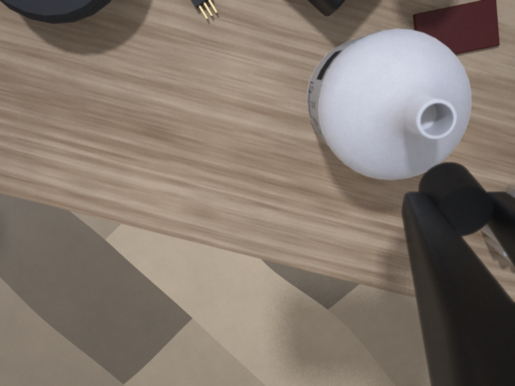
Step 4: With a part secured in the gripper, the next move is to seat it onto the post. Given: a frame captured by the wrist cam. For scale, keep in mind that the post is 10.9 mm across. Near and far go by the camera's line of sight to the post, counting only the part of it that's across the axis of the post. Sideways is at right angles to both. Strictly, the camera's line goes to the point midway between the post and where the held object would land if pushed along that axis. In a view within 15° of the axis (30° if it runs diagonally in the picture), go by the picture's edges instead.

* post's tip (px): (436, 119)
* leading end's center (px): (444, 185)
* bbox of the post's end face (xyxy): [416, 99, 457, 139]
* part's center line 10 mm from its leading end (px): (457, 203)
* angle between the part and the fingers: 0 degrees
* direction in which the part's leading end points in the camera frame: [0.00, -0.48, 0.88]
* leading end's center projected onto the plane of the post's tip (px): (440, 182)
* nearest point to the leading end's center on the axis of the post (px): (440, 120)
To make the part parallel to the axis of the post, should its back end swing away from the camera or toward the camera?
toward
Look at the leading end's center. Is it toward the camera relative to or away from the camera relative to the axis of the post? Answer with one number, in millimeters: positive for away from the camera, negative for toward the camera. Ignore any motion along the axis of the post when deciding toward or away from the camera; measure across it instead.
+9.8
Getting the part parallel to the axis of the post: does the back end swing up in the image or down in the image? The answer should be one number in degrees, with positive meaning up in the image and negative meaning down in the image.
+13
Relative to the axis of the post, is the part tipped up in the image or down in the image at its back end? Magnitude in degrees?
down, 13 degrees
